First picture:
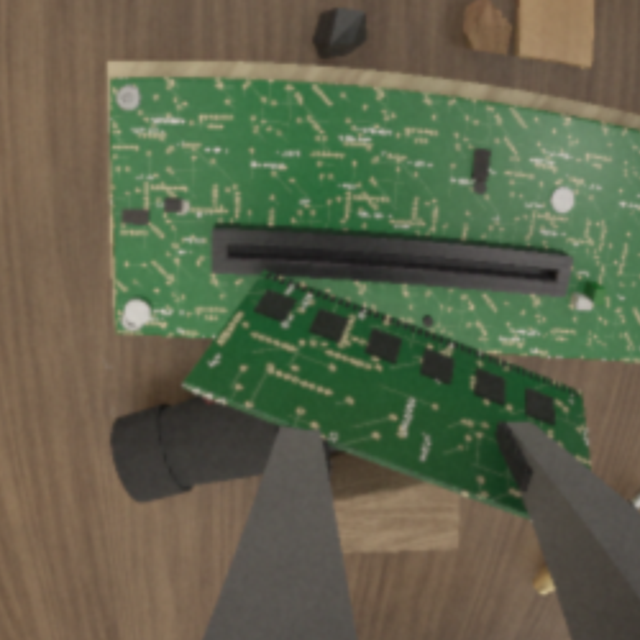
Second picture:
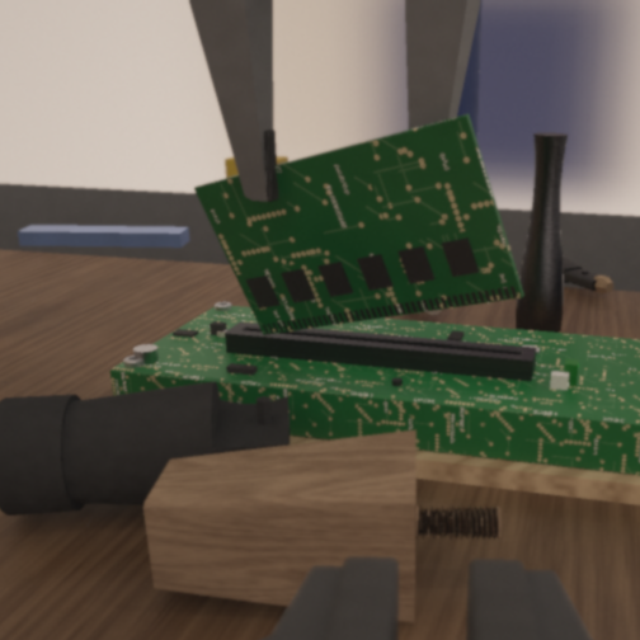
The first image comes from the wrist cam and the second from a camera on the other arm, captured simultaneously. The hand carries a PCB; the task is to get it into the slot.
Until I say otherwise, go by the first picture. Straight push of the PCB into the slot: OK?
No. Swing the PCB's back end 18° right and 9° toward the top of the picture, pivoting on its leading end. Twist it 10° counterclockwise, as seen from its back end. Move the PCB 5.6 mm left and 14.7 mm toward the top of the picture. Then slide it straight in.
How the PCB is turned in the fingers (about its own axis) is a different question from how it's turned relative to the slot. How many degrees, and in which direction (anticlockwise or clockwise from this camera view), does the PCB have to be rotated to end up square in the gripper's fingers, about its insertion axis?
9°, anticlockwise
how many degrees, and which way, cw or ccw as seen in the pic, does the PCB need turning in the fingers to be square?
9° ccw
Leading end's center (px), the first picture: [427, 332]
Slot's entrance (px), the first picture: [402, 262]
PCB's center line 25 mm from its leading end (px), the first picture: [415, 388]
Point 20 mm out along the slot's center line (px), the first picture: [419, 287]
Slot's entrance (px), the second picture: [377, 340]
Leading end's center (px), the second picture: [383, 317]
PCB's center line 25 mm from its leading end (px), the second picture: [353, 242]
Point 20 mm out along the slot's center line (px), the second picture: [377, 280]
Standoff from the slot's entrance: 12.8 mm
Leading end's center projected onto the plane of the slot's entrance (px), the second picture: [383, 356]
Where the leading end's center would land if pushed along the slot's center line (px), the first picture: [416, 313]
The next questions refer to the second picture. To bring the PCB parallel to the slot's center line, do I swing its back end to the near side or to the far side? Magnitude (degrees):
5° to the far side
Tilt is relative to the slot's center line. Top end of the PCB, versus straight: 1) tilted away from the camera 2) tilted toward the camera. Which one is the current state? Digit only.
2
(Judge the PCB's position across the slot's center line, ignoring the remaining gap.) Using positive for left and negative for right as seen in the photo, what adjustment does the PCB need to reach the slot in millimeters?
+1.8 mm
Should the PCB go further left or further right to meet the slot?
left
